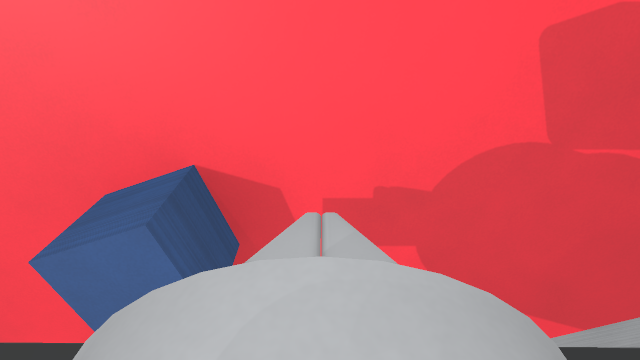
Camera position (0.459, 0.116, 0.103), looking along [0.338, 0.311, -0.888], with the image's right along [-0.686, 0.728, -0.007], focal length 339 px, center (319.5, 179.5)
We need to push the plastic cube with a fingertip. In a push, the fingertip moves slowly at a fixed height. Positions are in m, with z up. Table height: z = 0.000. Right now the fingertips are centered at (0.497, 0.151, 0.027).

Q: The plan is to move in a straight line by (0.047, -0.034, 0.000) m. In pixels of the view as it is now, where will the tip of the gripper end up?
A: (122, 252)

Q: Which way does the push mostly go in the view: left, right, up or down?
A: left

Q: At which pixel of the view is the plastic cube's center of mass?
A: (153, 251)

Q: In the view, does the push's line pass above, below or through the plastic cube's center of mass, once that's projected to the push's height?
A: Above it

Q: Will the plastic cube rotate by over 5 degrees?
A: Yes

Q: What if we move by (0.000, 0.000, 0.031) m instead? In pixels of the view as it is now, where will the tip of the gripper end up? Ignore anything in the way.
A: (320, 315)

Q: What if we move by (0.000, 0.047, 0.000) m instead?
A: (430, 306)
